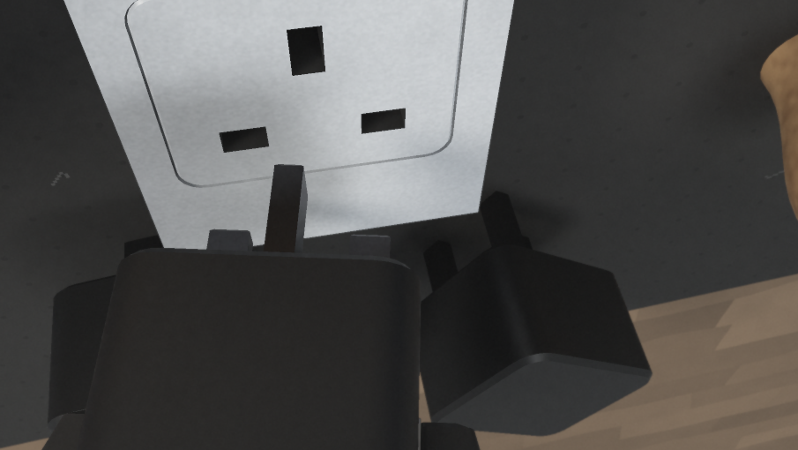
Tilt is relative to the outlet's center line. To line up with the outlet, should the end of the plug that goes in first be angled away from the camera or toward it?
away

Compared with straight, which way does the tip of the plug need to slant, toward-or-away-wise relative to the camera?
Away from the camera

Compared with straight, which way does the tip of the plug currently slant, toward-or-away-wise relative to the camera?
Toward the camera

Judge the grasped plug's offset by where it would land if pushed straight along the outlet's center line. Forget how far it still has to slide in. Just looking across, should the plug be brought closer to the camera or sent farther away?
closer

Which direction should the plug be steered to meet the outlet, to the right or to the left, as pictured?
It should be steered to the right.

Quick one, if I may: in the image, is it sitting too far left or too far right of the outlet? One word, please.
left

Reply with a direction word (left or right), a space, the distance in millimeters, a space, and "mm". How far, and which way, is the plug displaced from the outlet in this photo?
left 4.9 mm

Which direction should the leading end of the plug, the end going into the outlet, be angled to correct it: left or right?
left

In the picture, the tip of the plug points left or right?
right
